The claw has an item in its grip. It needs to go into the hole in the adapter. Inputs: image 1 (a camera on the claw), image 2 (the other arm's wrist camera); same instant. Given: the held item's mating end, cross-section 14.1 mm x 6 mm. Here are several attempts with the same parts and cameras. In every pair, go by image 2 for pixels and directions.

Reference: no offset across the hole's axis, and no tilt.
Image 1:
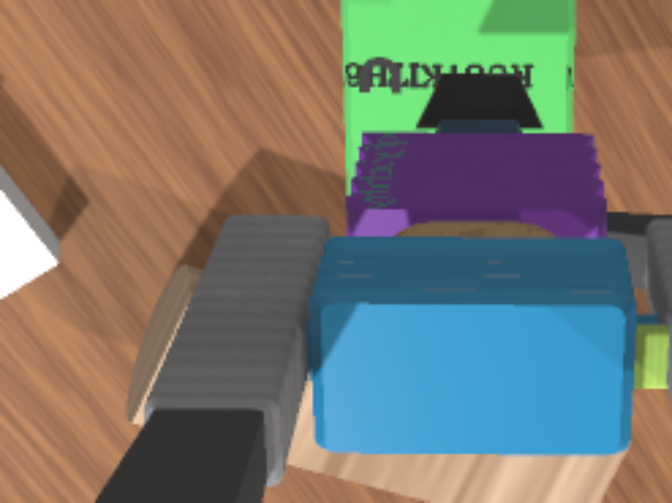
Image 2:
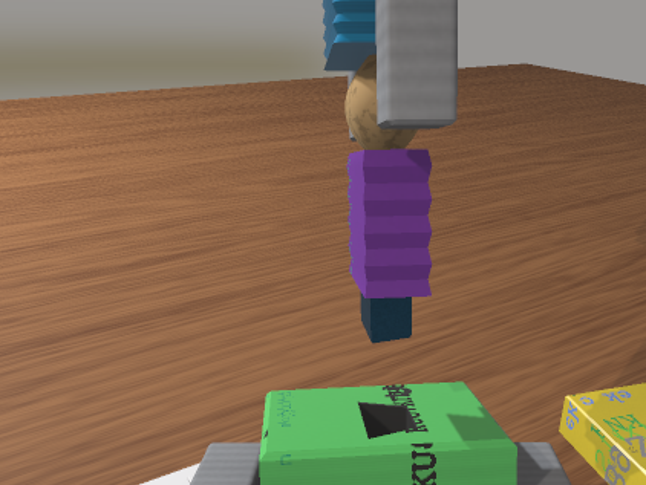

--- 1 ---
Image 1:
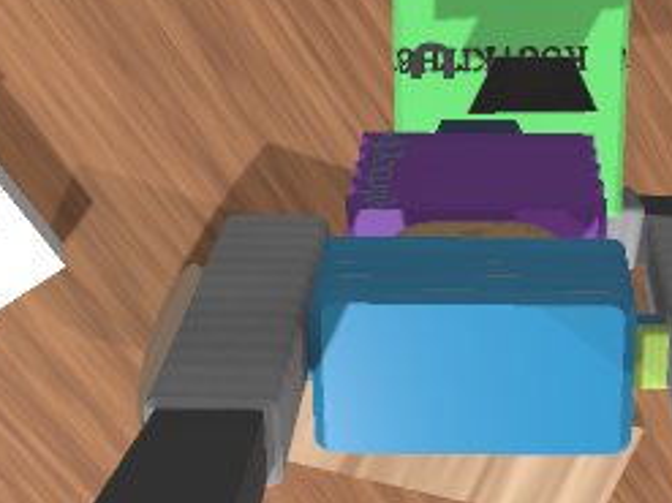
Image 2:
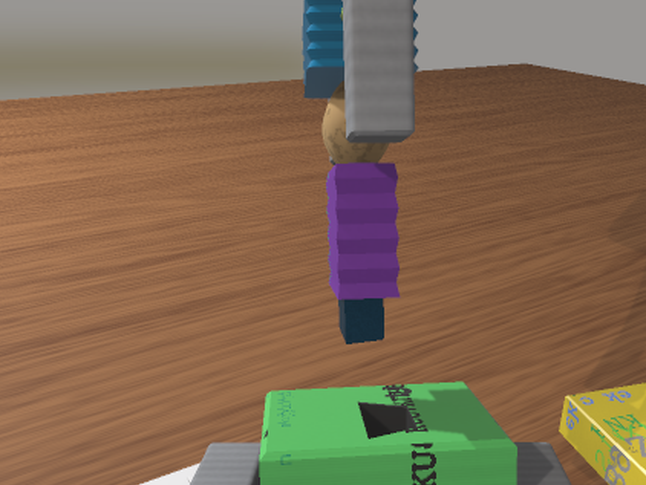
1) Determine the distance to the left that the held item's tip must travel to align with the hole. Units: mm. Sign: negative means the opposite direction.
-3.7

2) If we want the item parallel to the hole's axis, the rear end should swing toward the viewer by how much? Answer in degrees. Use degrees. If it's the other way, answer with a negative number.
4

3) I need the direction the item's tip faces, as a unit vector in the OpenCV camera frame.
[0.02, 0.99, 0.13]

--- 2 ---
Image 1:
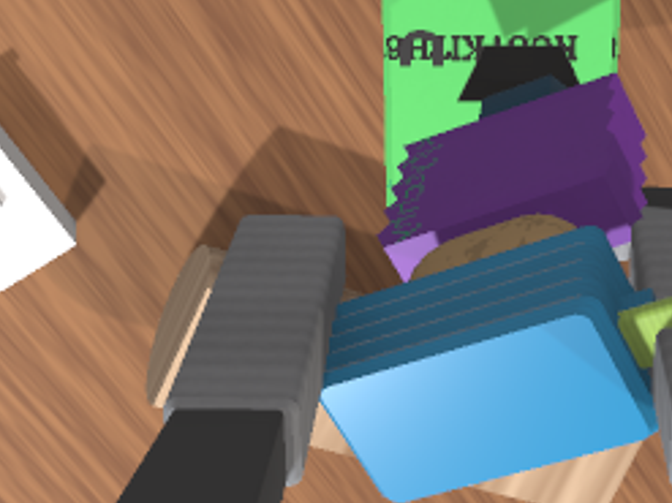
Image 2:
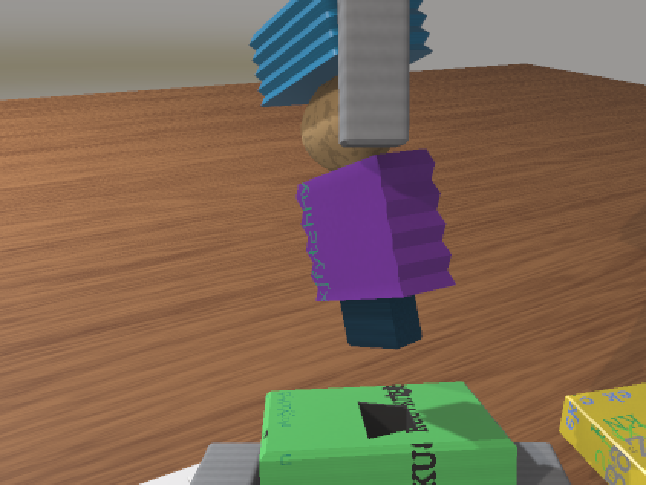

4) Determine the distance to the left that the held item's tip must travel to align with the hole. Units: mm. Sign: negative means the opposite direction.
0.4

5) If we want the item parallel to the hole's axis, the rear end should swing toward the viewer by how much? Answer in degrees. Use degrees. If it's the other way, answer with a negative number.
6

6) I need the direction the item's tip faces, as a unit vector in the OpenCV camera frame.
[0.18, 0.98, 0.09]

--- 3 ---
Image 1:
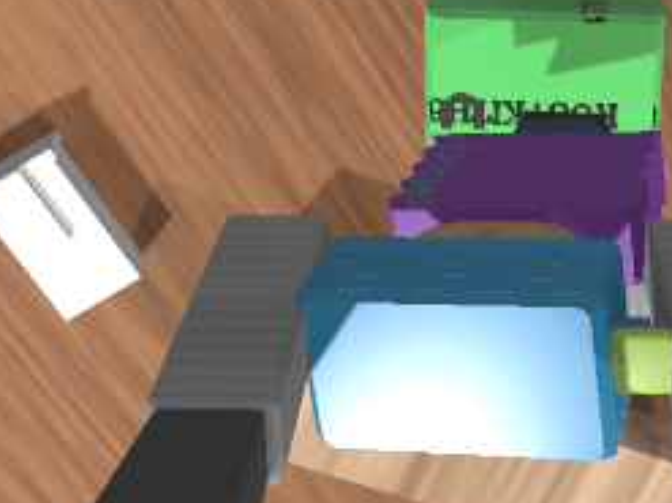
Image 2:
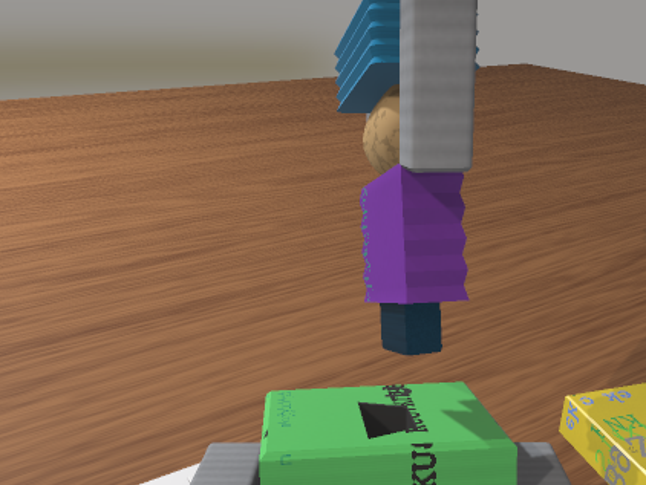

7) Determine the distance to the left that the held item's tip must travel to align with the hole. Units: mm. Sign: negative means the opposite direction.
3.9

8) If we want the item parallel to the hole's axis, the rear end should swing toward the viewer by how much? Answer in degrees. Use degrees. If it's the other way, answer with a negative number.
9

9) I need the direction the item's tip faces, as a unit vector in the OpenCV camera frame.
[0.05, 1.00, 0.03]

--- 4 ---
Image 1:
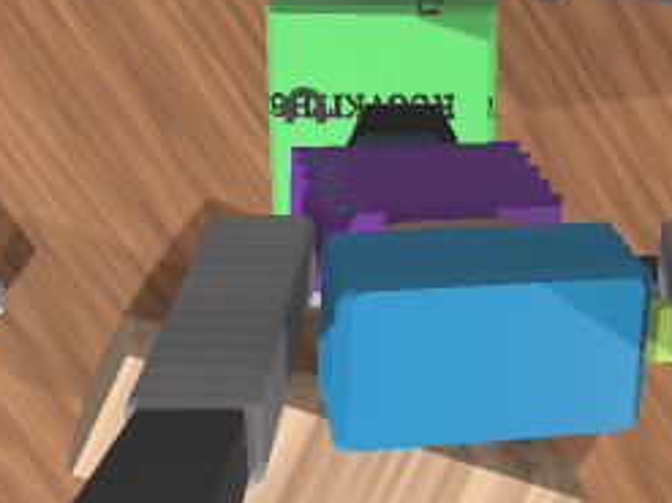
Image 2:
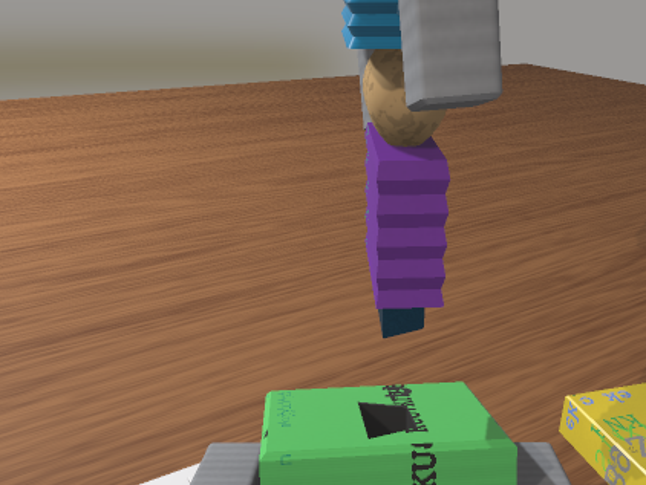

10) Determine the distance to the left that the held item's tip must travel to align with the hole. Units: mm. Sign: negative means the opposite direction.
1.9

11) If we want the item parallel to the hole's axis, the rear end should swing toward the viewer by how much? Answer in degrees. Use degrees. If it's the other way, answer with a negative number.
-14

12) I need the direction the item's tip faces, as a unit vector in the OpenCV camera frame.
[0.00, 0.91, 0.42]
